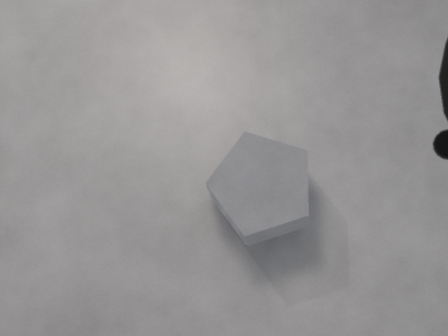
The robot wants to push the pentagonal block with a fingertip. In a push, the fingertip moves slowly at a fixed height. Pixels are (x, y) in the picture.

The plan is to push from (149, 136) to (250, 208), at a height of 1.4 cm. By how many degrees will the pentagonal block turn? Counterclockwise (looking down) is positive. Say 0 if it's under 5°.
30
